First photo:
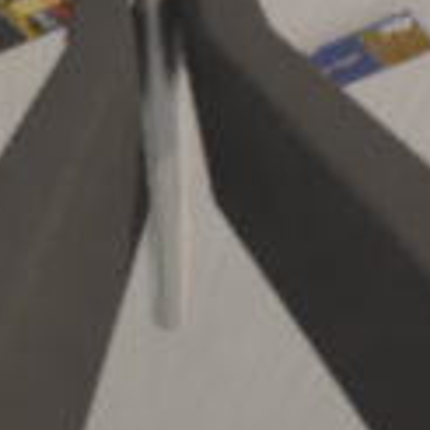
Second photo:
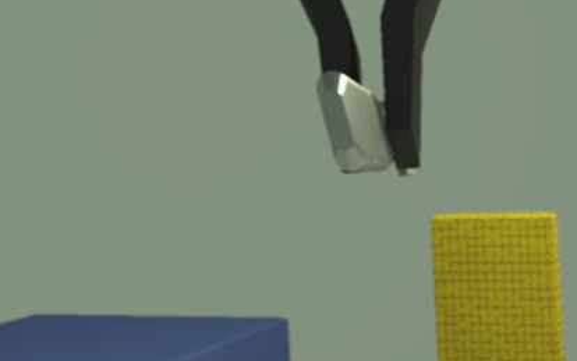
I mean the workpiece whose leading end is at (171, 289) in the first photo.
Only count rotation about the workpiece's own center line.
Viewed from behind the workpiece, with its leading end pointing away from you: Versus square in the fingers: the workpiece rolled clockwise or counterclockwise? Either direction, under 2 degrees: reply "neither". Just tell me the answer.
clockwise
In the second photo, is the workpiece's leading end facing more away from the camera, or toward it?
toward
